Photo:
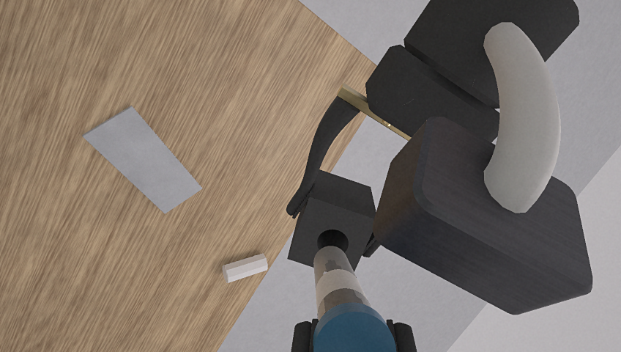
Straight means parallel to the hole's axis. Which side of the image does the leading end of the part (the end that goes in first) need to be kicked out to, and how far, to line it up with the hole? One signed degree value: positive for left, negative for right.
-5°
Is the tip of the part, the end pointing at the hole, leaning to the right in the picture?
No
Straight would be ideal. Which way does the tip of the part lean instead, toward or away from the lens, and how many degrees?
Away from the lens, 20°
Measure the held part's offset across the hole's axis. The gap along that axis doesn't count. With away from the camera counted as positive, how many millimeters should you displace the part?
1.7 mm
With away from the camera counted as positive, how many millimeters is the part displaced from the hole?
-1.7 mm
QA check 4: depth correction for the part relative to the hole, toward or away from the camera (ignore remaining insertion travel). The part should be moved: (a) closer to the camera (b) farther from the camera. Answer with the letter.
b
